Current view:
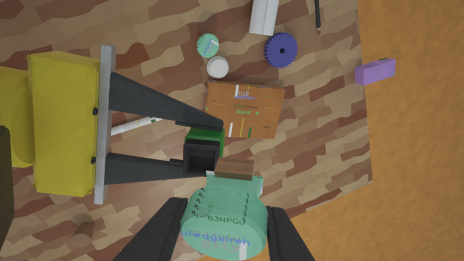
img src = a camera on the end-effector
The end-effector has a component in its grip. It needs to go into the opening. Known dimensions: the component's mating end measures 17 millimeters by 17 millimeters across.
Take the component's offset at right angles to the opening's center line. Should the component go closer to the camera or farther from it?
Farther

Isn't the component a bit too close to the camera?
Yes

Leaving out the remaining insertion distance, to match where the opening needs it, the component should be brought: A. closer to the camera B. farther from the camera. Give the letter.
B

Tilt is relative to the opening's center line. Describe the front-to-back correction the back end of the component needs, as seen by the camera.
Leaning toward the camera

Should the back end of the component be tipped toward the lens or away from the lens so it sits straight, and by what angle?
Toward the lens, 14°

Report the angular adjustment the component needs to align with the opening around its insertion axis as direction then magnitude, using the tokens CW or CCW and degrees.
CW 5

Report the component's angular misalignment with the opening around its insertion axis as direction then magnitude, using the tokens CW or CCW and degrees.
CCW 5

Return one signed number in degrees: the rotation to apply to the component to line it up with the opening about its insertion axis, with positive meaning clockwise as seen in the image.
5

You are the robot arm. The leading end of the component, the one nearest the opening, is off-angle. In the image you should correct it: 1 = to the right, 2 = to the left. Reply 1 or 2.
2

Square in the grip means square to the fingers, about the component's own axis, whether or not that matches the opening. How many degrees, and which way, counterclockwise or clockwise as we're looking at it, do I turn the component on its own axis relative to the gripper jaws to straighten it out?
6 degrees clockwise

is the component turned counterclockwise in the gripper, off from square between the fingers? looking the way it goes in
yes

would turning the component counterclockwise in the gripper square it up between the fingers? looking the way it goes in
no

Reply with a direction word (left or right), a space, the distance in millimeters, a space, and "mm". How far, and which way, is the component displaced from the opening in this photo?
right 21.0 mm

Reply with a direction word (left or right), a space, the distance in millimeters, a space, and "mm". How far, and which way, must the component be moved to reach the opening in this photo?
left 21.0 mm

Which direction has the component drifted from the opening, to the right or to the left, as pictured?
It has drifted to the right.
